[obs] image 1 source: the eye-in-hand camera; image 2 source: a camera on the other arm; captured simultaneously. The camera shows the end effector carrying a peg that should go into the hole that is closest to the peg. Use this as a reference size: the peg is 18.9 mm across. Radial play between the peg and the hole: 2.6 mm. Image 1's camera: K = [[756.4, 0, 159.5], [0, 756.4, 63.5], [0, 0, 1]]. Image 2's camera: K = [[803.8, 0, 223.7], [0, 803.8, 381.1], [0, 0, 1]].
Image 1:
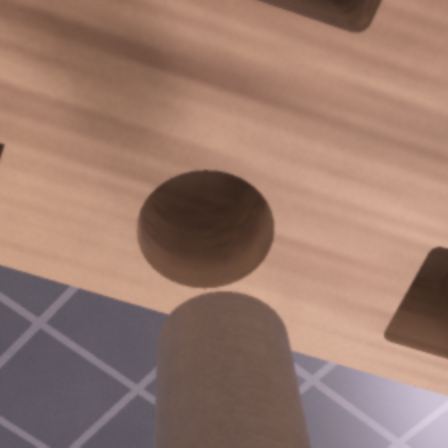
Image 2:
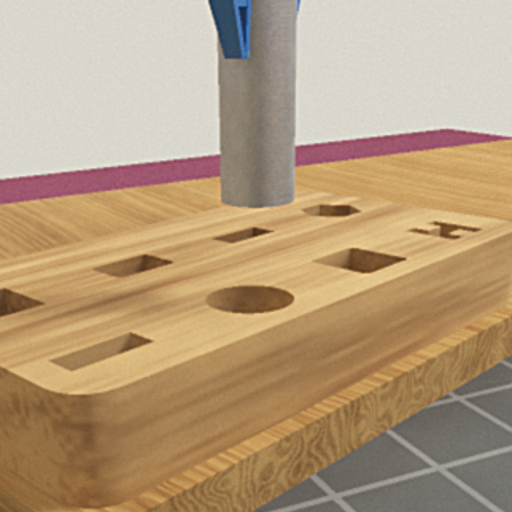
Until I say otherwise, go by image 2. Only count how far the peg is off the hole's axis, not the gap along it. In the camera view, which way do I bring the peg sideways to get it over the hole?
To the left
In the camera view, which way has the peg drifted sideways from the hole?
To the right
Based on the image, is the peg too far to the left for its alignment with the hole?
No
